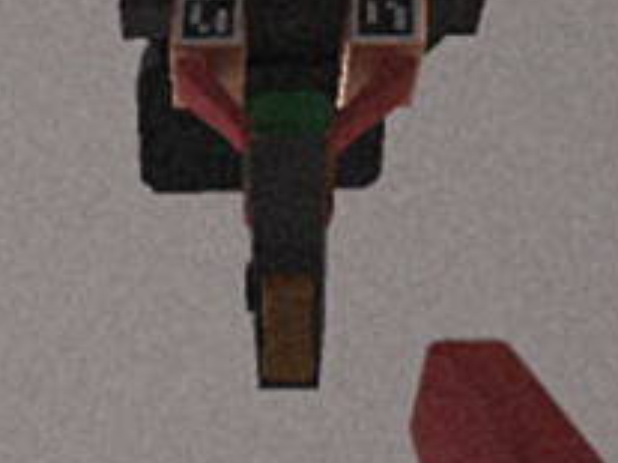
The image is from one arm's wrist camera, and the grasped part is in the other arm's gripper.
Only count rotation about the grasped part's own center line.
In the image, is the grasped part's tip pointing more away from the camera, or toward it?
toward
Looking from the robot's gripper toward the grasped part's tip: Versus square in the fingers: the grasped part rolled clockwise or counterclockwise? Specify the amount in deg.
clockwise, 3 deg
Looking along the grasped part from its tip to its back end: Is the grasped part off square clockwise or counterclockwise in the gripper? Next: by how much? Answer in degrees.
counterclockwise, 3 deg
